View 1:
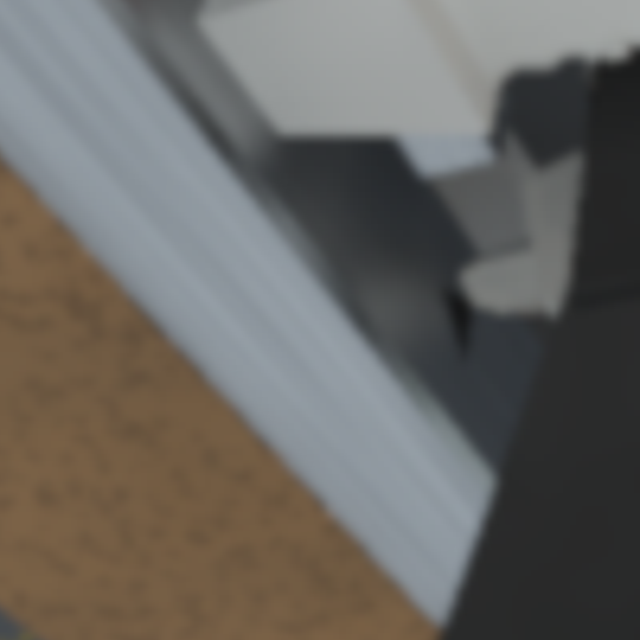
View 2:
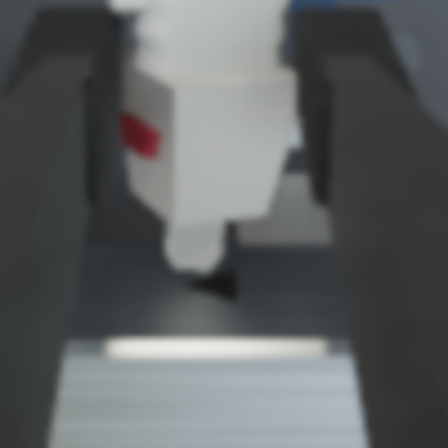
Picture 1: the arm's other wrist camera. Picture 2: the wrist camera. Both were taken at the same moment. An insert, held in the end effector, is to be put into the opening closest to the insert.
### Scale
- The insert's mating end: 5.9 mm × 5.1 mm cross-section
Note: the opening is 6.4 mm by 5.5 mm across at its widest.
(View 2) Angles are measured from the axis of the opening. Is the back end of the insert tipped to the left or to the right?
right
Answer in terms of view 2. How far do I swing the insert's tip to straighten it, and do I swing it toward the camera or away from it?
8°, away from the camera
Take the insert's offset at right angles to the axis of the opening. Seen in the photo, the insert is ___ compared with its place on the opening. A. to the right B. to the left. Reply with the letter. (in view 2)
B
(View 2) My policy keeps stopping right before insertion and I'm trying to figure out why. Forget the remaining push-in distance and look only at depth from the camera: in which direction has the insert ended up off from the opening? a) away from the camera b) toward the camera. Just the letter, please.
a
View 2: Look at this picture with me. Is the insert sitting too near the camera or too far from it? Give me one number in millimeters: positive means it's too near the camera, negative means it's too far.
-1 mm
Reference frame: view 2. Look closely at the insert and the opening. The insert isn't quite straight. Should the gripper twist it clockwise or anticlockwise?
clockwise
